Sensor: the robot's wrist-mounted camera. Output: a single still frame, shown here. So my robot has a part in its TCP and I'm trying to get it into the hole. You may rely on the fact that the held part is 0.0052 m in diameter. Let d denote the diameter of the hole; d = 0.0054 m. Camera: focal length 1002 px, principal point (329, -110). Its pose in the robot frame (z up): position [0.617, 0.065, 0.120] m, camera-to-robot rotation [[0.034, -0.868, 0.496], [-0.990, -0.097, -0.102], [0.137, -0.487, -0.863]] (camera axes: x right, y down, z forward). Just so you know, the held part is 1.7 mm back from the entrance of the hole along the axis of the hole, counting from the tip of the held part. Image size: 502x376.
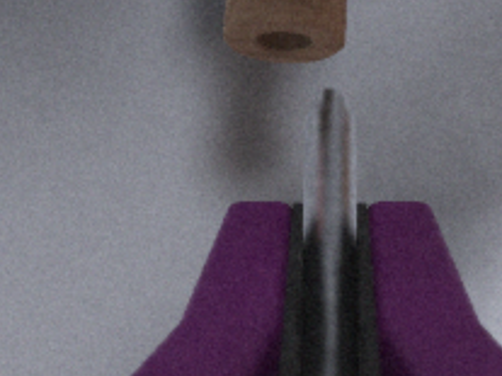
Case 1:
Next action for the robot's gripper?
Shift the part 4.7 mm left and 9.2 mm towards the camera. Then push it straight in.

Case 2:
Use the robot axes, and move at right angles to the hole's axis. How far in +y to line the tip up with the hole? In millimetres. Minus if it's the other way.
5.6

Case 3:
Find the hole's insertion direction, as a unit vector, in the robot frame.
[1.00, 0.00, 0.00]

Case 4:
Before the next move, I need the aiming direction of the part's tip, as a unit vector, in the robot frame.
[1.00, 0.03, -0.03]

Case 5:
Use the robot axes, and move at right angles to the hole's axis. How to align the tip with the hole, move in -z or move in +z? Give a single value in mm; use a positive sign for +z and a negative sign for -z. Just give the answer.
8.6
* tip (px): (330, 93)
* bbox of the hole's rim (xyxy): [256, 33, 312, 53]
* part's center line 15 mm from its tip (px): (329, 245)
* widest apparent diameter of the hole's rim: 56 px
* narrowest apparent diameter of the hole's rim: 20 px
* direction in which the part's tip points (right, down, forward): [0.00, -0.86, 0.52]
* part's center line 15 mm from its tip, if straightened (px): (324, 246)
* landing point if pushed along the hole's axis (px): (330, 77)
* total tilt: 2°
